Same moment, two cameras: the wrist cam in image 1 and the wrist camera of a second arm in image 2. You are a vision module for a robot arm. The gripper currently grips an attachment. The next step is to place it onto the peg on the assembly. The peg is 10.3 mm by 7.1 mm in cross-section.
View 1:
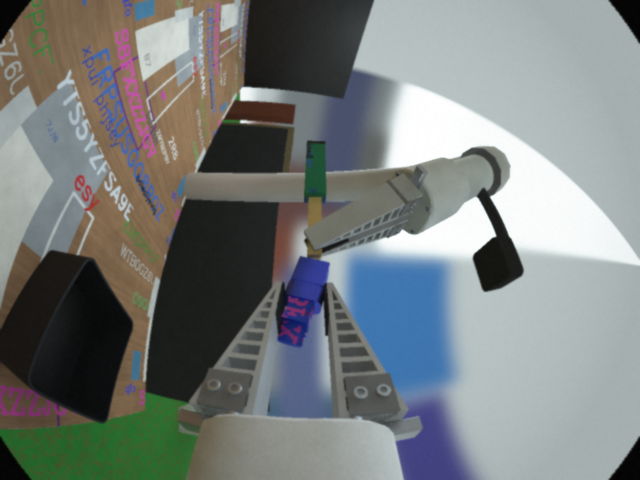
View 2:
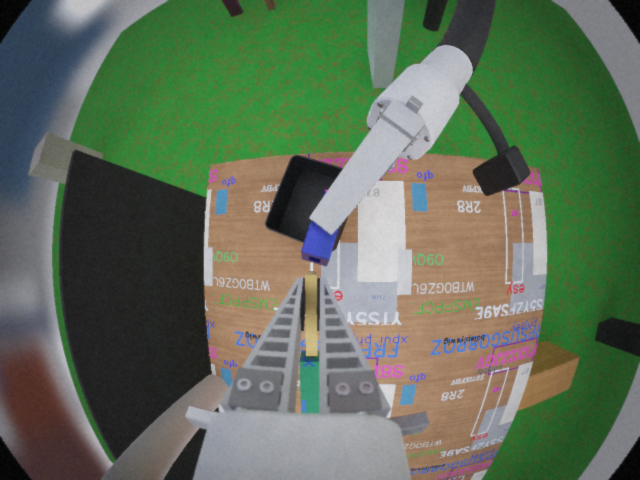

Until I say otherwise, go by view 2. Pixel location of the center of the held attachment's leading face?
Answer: (314, 259)

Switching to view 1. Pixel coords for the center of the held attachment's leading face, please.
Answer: (314, 267)

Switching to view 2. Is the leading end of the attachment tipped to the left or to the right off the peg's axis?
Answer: left

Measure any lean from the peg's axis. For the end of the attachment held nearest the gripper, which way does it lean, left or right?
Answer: right

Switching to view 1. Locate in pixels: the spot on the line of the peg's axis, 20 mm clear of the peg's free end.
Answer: (314, 285)

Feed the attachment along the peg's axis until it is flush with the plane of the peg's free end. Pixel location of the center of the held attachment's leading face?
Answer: (314, 257)

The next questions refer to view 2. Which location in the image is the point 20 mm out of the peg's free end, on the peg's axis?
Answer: (311, 239)

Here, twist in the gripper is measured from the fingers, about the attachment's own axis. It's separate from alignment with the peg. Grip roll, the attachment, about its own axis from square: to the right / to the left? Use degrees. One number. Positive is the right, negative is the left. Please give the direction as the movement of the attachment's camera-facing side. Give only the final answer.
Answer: -2

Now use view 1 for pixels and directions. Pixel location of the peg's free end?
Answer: (314, 258)

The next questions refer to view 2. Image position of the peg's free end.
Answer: (311, 271)

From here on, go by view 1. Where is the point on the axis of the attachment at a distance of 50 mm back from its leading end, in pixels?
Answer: (292, 332)

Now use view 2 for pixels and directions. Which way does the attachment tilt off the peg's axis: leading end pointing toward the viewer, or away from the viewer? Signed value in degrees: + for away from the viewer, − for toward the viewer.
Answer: -14

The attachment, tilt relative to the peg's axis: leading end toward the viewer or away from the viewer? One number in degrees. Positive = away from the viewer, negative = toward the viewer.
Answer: -14

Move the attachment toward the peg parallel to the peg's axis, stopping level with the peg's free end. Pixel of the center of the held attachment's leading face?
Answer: (314, 271)

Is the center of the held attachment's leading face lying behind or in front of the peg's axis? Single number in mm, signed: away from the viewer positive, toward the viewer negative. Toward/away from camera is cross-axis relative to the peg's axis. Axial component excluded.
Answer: 0.1

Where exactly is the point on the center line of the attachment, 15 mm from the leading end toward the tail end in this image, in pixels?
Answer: (321, 237)

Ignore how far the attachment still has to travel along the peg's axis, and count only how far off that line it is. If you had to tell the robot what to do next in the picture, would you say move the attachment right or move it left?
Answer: I'd say move it left.

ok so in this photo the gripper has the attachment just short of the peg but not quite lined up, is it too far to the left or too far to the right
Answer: too far to the right

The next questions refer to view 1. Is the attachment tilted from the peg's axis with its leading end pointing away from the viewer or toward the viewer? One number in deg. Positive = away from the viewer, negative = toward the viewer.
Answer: 17

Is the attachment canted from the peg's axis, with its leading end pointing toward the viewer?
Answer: no
